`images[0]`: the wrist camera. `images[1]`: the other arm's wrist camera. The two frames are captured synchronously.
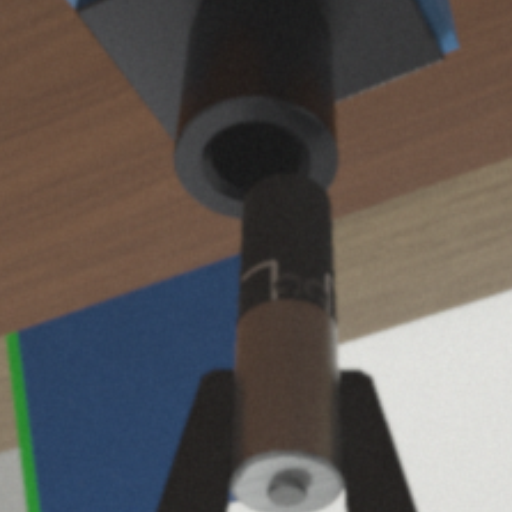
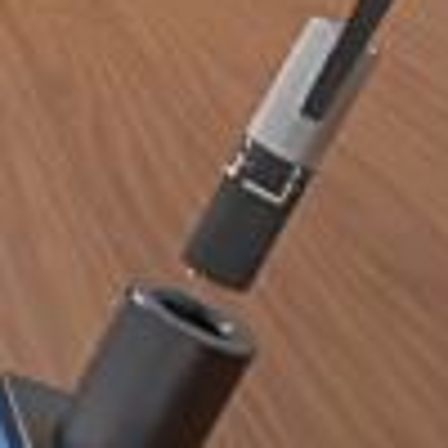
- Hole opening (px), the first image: [255, 163]
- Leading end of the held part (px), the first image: [286, 205]
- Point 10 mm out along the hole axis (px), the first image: [254, 205]
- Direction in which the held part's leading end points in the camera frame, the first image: [0.00, -0.61, 0.79]
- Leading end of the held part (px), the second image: [213, 274]
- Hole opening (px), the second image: [195, 314]
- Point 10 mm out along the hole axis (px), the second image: [220, 268]
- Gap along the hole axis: 10 mm
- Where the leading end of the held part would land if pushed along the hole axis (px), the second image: [189, 319]
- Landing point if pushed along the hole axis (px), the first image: [286, 165]
